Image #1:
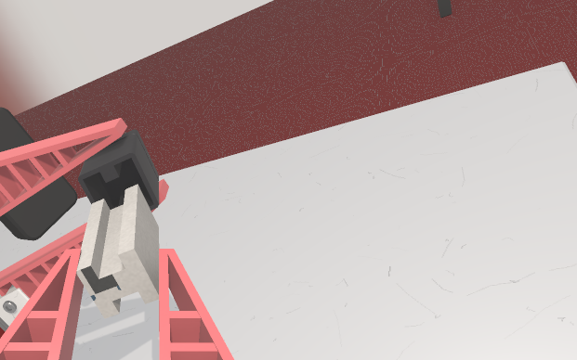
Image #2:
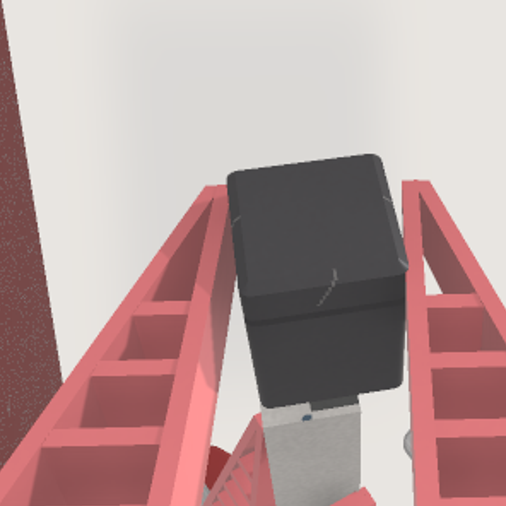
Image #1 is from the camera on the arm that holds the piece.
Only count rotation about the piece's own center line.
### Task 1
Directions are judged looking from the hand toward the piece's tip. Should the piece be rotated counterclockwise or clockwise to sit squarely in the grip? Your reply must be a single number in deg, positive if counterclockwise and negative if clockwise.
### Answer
-24
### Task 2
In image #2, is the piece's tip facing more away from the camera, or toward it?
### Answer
toward
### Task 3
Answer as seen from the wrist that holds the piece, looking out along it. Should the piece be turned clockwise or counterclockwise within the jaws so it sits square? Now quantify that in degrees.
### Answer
24 degrees clockwise
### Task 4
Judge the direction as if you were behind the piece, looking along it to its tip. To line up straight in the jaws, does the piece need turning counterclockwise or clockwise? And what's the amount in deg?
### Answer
24 degrees clockwise
